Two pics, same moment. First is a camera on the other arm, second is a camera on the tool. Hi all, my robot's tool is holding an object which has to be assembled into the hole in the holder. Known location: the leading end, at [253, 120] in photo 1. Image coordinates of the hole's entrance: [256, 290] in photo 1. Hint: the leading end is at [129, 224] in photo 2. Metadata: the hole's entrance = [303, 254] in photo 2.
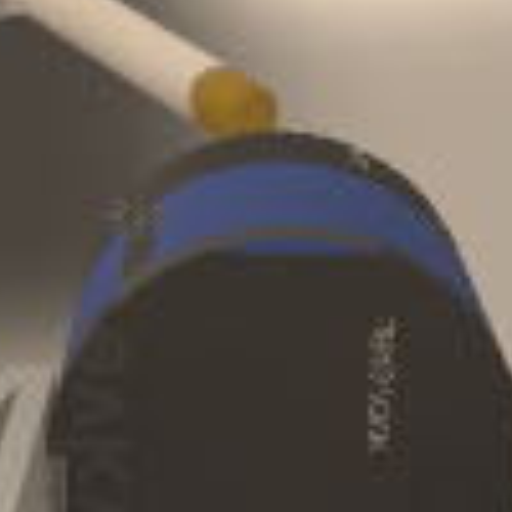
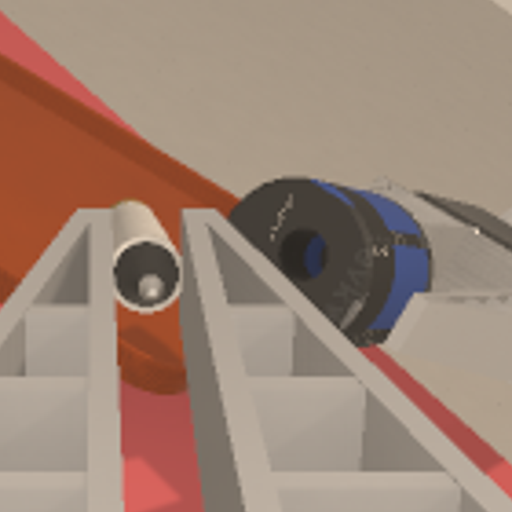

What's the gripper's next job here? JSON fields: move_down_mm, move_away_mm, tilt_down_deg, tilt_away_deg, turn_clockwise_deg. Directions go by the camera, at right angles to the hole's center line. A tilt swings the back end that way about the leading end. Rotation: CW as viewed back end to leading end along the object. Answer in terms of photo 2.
{"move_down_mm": 1.5, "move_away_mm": 0.0, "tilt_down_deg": -4, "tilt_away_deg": 32, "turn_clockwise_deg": 0}

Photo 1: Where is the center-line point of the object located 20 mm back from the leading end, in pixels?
[169, 68]

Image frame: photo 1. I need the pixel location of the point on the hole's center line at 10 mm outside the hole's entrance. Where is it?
[254, 260]

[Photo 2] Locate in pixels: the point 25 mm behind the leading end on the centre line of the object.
[133, 237]

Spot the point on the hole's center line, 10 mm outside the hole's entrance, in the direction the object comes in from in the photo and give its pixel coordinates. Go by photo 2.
[282, 252]

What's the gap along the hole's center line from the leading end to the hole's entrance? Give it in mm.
67.8 mm

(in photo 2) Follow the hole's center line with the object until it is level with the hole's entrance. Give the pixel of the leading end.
[303, 247]

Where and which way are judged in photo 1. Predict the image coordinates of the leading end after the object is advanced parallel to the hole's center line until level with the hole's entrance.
[264, 275]

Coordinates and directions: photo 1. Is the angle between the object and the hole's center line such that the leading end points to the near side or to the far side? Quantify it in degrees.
12.9 deg to the far side
